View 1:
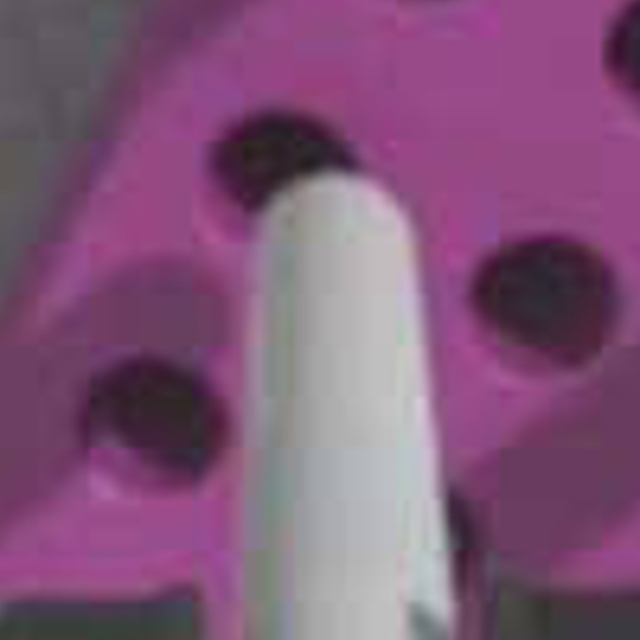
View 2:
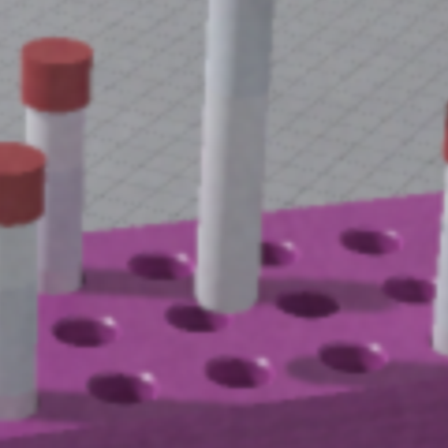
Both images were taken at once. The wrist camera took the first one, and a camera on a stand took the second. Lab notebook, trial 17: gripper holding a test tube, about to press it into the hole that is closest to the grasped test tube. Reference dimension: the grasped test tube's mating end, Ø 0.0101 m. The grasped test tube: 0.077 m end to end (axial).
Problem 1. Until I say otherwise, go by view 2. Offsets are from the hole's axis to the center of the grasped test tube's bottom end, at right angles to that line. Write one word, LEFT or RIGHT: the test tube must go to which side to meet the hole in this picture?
RIGHT
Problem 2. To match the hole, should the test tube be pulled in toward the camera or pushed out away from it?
Pulled in
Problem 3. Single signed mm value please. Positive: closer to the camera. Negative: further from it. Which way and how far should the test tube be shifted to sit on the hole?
2.3
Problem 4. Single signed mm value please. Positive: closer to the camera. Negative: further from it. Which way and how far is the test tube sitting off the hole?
-2.3
